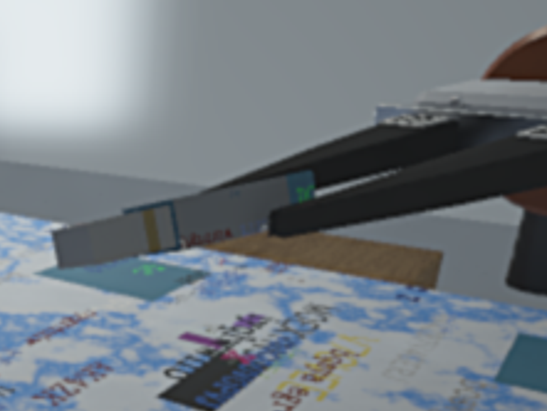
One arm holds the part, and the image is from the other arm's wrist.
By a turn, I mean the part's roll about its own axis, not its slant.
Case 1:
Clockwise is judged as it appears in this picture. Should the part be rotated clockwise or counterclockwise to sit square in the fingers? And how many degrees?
clockwise, 18°
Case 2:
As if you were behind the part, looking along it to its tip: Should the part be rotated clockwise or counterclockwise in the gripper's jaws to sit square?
counterclockwise
